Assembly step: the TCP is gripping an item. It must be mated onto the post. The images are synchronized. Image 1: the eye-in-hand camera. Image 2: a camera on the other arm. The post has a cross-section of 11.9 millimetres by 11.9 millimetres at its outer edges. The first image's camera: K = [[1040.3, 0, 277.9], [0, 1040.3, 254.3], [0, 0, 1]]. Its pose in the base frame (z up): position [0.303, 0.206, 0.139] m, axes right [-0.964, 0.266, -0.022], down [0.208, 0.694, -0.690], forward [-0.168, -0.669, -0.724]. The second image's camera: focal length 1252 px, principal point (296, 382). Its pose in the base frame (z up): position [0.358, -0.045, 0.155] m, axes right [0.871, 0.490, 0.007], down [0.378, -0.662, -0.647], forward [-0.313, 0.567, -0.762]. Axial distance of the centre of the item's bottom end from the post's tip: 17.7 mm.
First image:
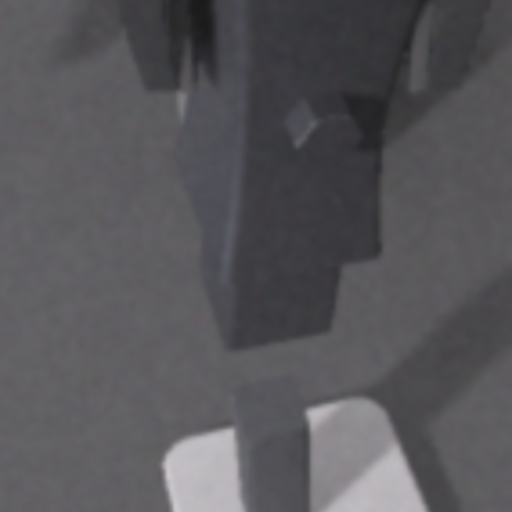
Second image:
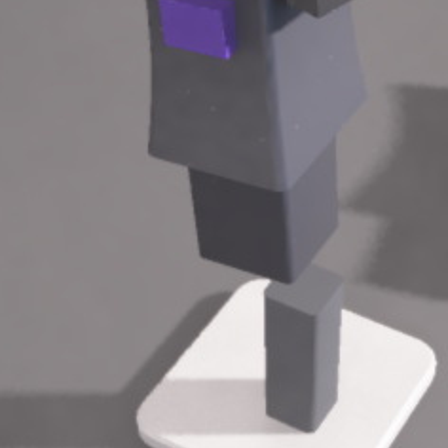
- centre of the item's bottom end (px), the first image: (264, 301)
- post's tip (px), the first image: (269, 406)
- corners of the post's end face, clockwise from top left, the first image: (228, 387), (292, 372), (311, 425), (245, 441)
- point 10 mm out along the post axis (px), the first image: (267, 371)
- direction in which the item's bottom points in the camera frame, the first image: [-0.07, 0.68, 0.73]
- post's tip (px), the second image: (303, 285)
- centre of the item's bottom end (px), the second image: (269, 240)
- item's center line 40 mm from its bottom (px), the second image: (252, 32)
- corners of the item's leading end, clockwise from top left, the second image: (249, 197), (341, 224), (291, 287), (196, 257)
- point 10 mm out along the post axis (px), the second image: (304, 246)
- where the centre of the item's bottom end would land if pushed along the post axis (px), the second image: (270, 311)
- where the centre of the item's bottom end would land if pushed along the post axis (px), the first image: (267, 365)
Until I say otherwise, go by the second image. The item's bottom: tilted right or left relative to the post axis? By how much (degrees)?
right, 3.2°
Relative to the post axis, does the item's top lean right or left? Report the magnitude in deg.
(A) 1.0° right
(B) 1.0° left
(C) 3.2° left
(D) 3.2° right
C
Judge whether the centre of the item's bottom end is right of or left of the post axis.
left
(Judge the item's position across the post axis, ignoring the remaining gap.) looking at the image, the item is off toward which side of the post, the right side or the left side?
the left side
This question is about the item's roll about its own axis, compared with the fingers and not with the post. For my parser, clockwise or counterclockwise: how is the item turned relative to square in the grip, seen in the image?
counterclockwise
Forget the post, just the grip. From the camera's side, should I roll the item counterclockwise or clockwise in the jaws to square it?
clockwise
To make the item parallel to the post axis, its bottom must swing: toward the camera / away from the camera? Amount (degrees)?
away, 4.5°
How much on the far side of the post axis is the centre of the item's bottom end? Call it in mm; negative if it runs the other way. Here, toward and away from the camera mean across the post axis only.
-7
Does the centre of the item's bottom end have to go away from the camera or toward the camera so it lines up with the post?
away
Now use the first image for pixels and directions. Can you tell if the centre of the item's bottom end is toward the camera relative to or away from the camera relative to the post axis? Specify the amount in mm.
away, 9 mm
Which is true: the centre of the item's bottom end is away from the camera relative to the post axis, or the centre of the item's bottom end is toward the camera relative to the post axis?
away
